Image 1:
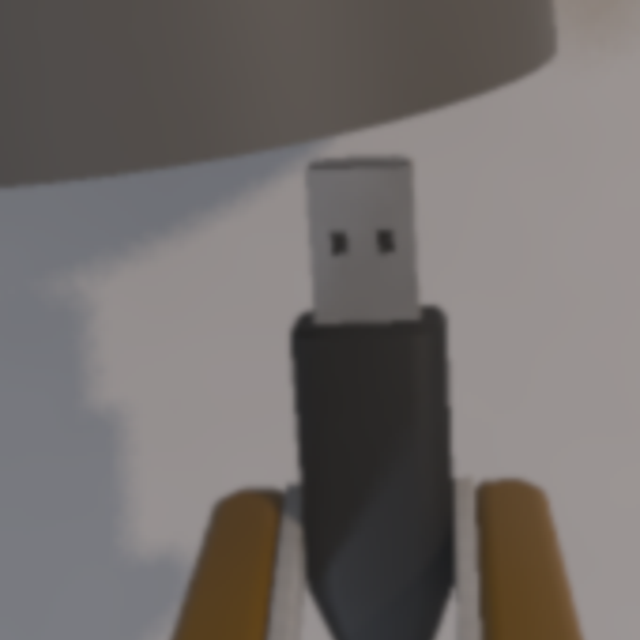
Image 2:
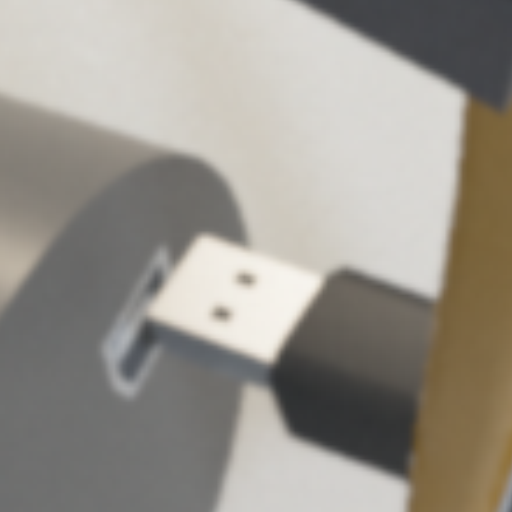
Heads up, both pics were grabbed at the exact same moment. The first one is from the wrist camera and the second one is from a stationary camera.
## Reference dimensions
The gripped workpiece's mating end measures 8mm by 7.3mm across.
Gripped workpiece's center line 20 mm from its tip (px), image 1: [374, 416]
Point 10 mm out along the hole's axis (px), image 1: [371, 214]
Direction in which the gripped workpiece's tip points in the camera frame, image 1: [-0.04, -0.95, -0.31]

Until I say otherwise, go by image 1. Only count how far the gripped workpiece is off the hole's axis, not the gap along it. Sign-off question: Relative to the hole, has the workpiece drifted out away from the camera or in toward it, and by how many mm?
In toward the camera, 6.1 mm

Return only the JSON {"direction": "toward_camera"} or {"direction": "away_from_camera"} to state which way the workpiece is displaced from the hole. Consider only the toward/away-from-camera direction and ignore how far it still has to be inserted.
{"direction": "toward_camera"}
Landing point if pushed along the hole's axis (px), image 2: [132, 284]
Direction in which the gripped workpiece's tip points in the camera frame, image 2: [-0.87, -0.31, 0.37]
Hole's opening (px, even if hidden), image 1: [352, 89]
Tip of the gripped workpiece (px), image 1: [360, 160]
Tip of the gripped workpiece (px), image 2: [182, 301]
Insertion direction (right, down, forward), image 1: [-0.13, -0.90, -0.41]
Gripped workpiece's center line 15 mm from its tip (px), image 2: [347, 363]
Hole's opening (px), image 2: [142, 329]
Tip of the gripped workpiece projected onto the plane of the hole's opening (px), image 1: [351, 101]

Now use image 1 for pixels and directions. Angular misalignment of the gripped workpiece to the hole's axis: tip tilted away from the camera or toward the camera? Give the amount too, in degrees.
6° away

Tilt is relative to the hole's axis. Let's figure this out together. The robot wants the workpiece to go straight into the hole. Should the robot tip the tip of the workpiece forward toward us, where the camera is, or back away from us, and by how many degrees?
Forward toward us, 6 degrees.
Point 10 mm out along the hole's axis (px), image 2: [255, 368]

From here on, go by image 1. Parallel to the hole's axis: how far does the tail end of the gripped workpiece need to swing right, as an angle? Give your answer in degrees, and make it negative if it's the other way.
+6

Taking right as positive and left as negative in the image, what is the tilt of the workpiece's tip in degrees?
6°

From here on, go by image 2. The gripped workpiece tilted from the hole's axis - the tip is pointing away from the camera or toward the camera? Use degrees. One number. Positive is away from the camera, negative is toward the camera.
+8

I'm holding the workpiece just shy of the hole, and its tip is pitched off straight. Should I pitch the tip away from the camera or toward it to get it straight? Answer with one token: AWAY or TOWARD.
TOWARD
